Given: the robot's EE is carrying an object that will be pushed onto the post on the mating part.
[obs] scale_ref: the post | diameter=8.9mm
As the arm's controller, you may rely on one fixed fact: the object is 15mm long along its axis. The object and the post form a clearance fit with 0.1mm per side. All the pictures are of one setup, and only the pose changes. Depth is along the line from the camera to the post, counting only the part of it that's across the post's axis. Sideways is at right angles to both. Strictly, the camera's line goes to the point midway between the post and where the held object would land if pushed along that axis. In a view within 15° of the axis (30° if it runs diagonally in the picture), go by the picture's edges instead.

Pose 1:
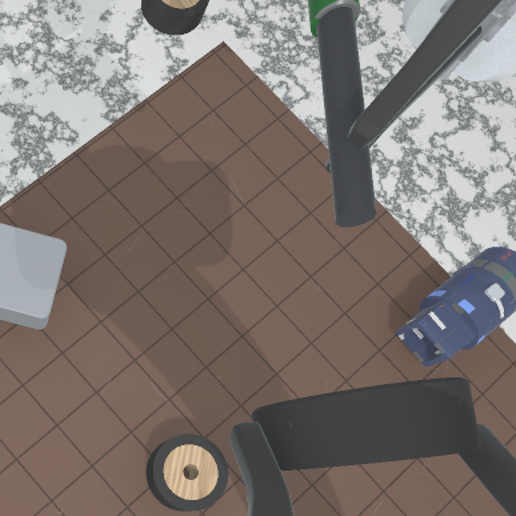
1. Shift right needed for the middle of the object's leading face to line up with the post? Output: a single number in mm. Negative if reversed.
4.7
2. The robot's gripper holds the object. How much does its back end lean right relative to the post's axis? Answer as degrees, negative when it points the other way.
3.2
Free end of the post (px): (355, 217)

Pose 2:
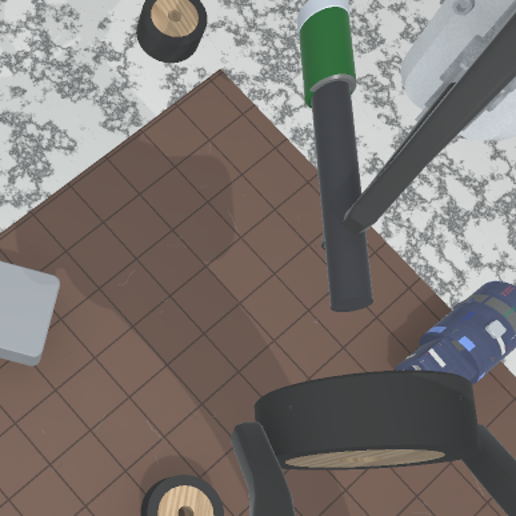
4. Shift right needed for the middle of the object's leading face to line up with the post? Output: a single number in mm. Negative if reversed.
1.4
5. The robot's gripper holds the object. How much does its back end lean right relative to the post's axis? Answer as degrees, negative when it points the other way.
0.0
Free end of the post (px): (351, 304)

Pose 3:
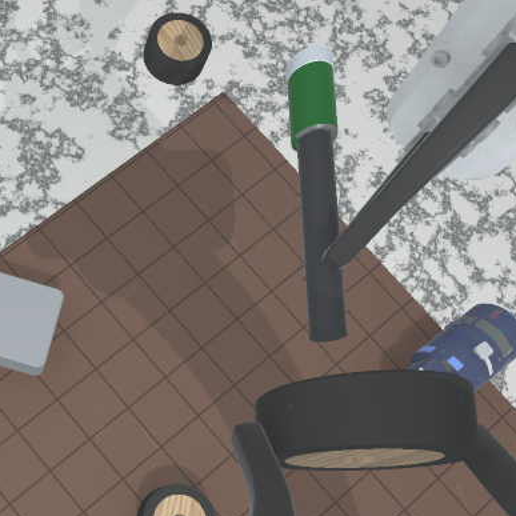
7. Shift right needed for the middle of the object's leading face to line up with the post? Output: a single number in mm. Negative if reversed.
-4.8
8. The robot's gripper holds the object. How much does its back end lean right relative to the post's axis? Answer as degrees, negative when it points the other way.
0.0
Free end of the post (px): (328, 336)

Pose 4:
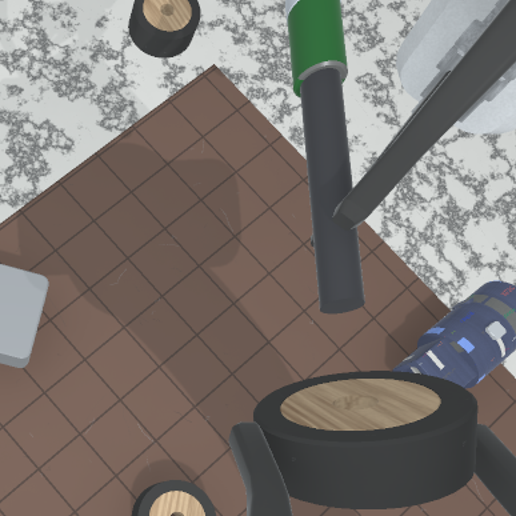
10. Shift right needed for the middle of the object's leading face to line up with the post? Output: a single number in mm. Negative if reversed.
-0.8
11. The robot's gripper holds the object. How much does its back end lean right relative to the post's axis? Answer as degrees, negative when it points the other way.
-2.5
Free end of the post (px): (342, 306)

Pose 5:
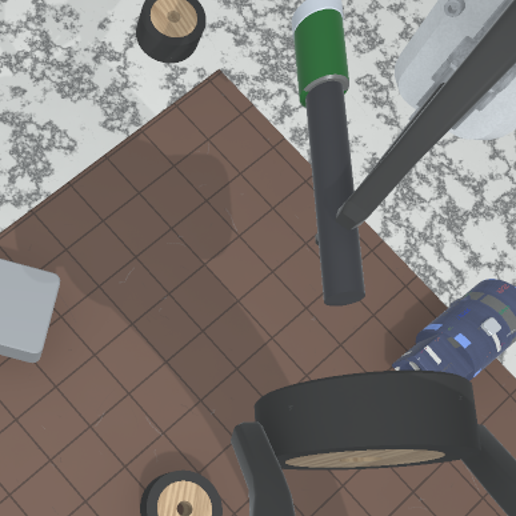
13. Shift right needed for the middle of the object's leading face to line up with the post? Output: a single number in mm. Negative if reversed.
0.0
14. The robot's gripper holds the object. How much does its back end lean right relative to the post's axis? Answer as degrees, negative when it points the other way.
0.0
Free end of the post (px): (344, 298)

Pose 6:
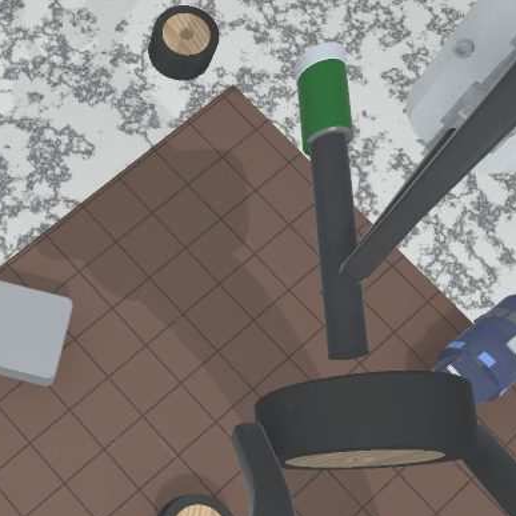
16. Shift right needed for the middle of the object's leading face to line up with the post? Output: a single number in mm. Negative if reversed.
-0.4
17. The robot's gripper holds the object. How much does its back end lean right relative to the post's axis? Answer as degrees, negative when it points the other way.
0.0
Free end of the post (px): (348, 354)

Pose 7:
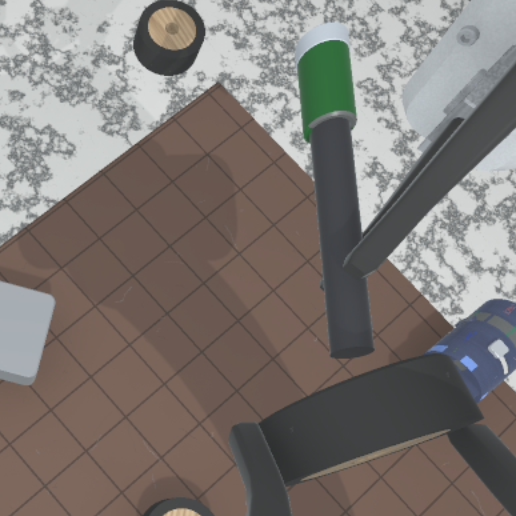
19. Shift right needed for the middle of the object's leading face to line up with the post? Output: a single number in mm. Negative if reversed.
2.8
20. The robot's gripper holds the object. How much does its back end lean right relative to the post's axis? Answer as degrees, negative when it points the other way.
18.0
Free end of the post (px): (351, 352)
